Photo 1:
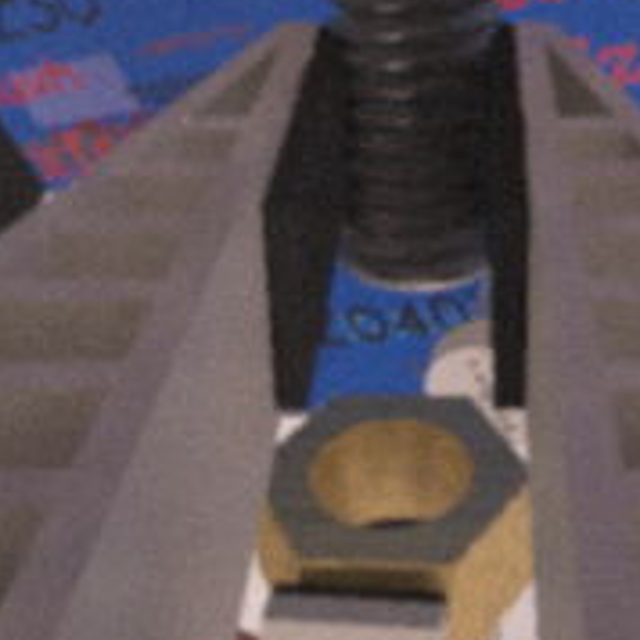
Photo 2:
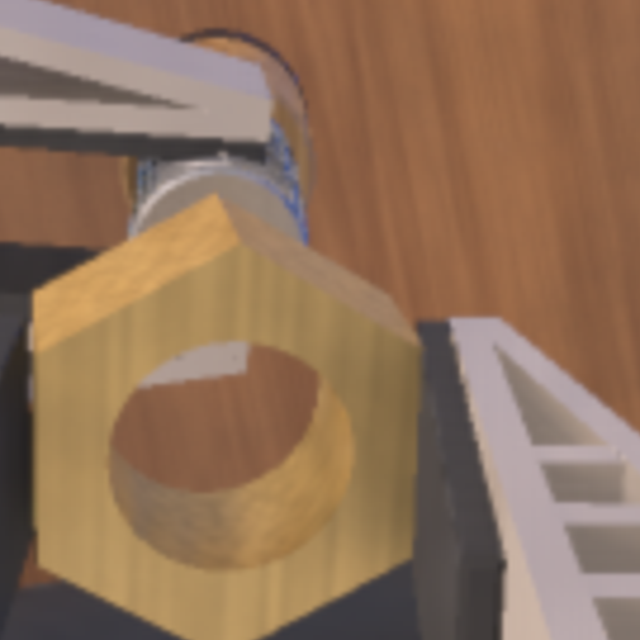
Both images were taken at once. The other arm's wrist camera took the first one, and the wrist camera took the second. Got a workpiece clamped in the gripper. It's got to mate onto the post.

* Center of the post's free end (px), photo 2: (219, 257)
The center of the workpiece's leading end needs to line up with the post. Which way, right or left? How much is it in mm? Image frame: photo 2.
0.8 mm right
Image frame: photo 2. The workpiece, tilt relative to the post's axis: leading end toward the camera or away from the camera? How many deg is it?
1° away
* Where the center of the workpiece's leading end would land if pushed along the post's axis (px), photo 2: (209, 291)
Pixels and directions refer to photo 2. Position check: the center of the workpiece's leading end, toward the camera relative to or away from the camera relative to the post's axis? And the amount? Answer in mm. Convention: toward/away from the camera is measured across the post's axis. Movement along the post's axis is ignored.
3.0 mm away
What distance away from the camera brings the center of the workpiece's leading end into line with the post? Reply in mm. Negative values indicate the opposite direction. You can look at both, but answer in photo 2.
-3.0
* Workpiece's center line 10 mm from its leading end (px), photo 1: (395, 546)
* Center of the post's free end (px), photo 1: (419, 256)
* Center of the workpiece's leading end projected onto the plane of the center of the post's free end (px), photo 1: (386, 258)
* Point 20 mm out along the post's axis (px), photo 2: (219, 333)
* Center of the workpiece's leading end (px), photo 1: (391, 471)
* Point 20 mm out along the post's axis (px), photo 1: (421, 436)
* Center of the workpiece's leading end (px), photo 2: (208, 389)
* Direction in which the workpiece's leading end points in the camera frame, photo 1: [-0.02, -0.89, -0.45]
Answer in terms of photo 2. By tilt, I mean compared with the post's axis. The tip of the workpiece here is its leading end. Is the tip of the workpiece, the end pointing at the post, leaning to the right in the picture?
No
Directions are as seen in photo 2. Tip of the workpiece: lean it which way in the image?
Right
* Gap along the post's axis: 23.7 mm
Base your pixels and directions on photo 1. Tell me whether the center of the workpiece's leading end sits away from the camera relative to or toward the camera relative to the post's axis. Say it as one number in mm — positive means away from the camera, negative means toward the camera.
-0.4
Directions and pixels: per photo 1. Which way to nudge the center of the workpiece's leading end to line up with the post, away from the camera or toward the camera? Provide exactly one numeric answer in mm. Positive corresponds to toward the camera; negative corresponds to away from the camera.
-0.4
